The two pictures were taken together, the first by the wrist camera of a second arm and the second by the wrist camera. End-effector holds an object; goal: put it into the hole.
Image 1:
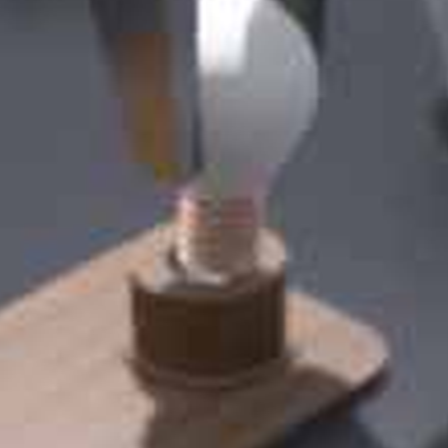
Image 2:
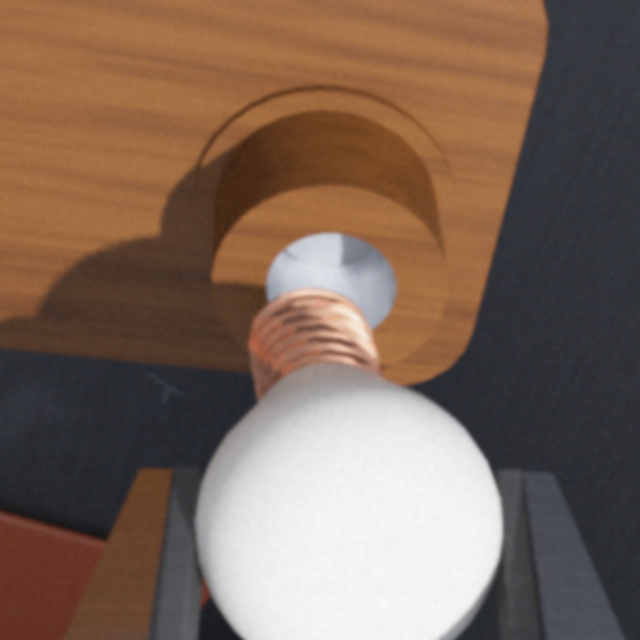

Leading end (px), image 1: [220, 260]
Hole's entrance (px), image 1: [207, 258]
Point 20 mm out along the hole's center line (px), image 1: [204, 135]
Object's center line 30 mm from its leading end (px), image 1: [224, 61]
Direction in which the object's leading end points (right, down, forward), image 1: [0.01, 0.86, 0.50]
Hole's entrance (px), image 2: [332, 288]
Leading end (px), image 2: [309, 335]
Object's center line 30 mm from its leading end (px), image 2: [356, 554]
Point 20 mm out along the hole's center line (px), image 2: [340, 428]
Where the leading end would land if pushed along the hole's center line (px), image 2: [308, 321]
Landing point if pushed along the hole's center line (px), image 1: [220, 273]

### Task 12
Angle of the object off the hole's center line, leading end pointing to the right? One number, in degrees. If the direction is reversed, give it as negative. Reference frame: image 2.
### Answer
-5.9

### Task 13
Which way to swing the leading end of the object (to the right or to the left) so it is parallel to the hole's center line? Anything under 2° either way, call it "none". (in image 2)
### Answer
Right

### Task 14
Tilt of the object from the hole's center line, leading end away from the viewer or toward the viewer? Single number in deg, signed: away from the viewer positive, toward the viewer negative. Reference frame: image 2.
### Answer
1.4

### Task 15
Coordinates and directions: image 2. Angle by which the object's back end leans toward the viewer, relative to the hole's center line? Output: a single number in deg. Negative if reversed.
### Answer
1.4

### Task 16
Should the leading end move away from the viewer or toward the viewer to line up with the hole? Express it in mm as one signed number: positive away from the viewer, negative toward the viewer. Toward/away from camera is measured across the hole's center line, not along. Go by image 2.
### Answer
-3.9
